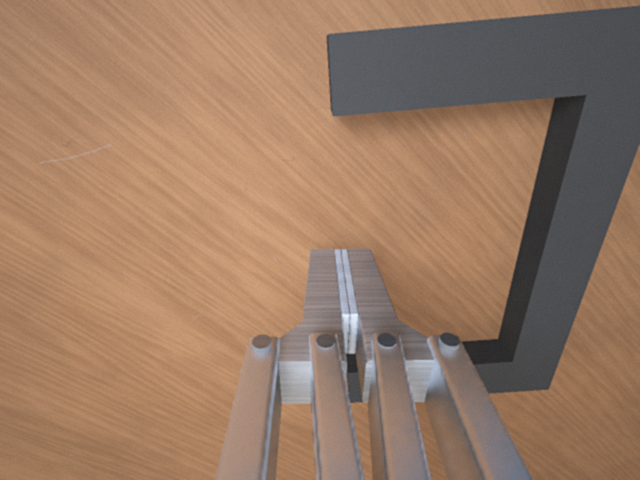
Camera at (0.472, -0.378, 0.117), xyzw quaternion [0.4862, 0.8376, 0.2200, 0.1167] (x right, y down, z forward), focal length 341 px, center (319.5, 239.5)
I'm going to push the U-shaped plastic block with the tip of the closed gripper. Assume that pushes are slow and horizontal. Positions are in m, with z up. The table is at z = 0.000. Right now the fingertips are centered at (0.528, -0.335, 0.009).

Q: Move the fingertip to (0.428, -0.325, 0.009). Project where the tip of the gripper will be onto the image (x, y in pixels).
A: (569, 1)

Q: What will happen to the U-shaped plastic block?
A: It slides, and turns clockwise by about 15° (seen from above).

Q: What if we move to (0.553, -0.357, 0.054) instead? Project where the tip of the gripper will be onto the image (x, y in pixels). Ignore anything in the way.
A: (234, 387)

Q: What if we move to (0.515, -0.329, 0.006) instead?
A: (370, 241)

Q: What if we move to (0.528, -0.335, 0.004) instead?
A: (338, 258)

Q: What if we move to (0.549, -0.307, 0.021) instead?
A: (372, 351)
